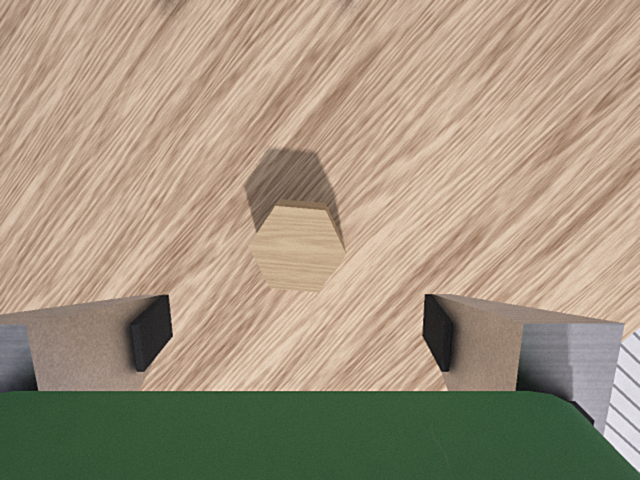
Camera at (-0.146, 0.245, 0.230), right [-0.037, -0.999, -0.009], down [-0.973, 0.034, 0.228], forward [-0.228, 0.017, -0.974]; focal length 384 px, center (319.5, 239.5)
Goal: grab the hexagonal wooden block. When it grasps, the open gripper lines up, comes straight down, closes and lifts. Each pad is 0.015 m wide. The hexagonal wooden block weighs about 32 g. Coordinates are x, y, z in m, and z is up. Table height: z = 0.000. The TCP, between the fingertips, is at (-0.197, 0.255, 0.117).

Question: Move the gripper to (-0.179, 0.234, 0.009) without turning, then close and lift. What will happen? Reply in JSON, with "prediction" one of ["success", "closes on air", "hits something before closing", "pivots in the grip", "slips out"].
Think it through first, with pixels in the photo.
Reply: Open fingertips: (275, 207) and (413, 206)
Their height above the table: 0.009 m
Way in: a finger hits the hexagonal wooden block at (267, 217).
Answer: {"prediction": "hits something before closing"}

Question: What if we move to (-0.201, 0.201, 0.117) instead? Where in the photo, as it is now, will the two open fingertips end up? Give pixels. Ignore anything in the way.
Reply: (341, 322) and (594, 322)

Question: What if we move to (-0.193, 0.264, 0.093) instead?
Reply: (170, 280) and (381, 279)

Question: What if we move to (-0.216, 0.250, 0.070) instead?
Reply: (228, 310) and (406, 309)
